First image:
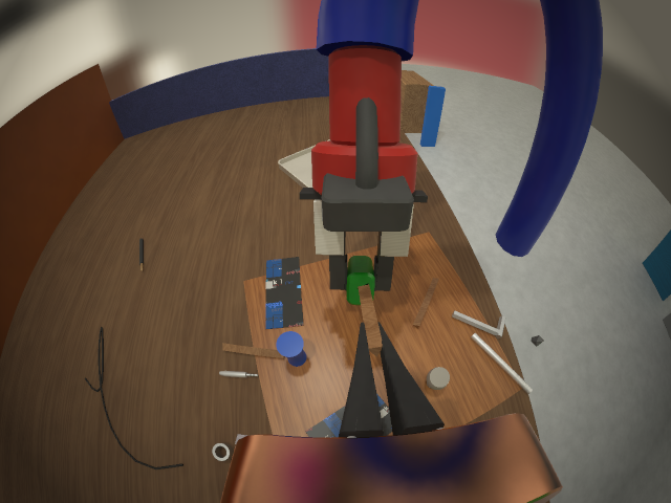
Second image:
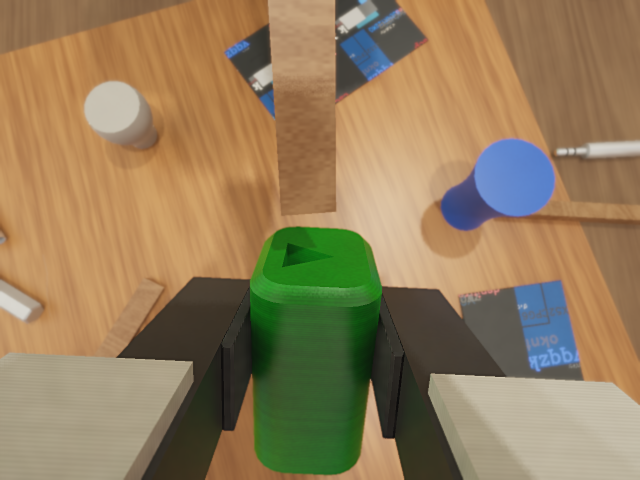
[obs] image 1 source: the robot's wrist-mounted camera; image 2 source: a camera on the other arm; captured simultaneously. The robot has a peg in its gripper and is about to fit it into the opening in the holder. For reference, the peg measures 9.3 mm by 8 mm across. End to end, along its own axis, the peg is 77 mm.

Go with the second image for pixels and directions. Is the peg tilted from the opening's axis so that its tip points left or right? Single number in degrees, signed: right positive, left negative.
4
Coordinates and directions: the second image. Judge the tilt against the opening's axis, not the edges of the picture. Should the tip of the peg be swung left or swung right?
It should be swung left.
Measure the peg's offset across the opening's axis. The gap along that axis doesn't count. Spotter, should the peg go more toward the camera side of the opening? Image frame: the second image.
No
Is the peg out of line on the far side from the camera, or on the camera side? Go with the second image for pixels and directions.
On the camera side, 6 mm.
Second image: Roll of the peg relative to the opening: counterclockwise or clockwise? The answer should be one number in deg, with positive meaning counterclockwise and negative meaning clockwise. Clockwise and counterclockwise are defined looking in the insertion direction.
-19
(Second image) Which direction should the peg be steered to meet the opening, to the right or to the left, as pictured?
It should be steered to the left.
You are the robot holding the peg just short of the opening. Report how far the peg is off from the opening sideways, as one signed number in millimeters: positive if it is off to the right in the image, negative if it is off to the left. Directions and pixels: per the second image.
+1 mm
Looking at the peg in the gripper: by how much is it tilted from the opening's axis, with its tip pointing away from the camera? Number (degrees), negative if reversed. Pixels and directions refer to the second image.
-2
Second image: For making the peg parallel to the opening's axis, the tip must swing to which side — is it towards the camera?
No
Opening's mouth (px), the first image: (364, 288)
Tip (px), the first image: (364, 288)
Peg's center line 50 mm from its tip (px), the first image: (370, 324)
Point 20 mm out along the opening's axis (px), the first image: (365, 300)
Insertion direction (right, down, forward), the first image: [0.07, -0.33, 0.94]
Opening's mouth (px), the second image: (301, 255)
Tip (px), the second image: (306, 209)
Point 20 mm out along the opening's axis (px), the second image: (304, 154)
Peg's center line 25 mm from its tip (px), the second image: (300, 48)
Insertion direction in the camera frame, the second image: [-0.05, 0.92, 0.39]
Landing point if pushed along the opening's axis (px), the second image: (304, 270)
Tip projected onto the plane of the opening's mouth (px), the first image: (363, 282)
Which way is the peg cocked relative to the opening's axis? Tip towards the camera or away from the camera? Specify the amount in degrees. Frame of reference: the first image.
Towards, 2°
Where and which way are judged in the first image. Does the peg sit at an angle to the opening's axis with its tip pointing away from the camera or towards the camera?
Towards
